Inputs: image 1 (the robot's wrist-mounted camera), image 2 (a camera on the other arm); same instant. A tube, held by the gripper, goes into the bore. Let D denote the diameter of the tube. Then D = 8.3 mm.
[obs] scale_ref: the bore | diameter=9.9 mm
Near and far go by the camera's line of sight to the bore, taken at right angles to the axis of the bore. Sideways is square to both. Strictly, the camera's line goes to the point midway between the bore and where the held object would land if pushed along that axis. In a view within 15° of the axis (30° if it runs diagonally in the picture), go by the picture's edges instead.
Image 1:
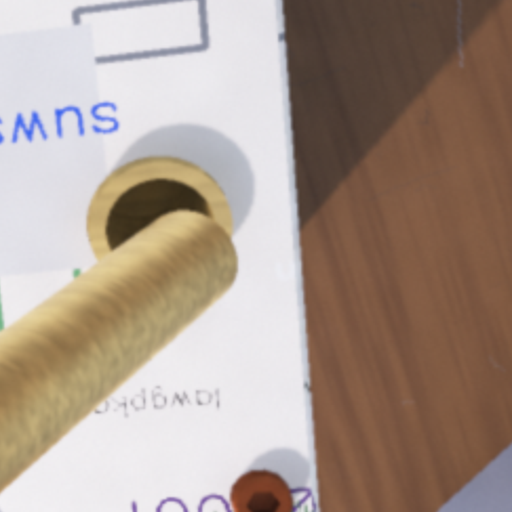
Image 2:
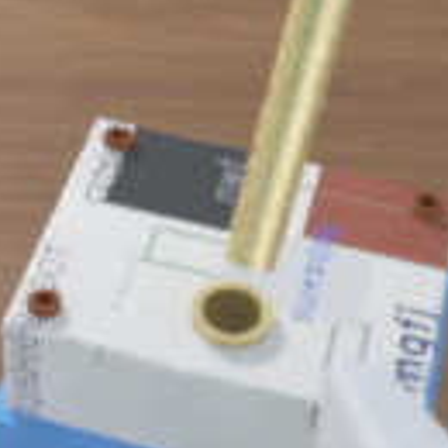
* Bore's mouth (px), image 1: [160, 228]
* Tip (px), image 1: [189, 258]
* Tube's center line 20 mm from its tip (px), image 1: [93, 334]
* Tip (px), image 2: [250, 260]
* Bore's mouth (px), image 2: [231, 310]
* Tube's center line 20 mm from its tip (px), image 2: [283, 139]
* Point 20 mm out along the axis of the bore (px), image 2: [241, 224]
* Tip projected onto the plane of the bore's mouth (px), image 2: [243, 317]
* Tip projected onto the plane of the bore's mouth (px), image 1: [168, 207]

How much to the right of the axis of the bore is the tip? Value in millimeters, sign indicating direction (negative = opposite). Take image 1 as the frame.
+1

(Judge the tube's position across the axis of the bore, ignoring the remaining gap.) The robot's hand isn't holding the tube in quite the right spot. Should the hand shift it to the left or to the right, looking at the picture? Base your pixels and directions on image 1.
It should shift it to the left.

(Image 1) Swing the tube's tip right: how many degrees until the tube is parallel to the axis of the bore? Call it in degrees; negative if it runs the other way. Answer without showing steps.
-25.4

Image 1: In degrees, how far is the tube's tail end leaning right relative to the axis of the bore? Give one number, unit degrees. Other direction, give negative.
-25.4

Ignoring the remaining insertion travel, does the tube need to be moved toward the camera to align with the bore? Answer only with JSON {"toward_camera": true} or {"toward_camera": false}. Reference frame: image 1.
{"toward_camera": false}

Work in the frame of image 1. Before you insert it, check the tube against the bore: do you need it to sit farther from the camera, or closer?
Farther

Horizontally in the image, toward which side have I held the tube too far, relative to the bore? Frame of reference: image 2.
The right.

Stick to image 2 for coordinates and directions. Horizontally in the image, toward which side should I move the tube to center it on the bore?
The left.
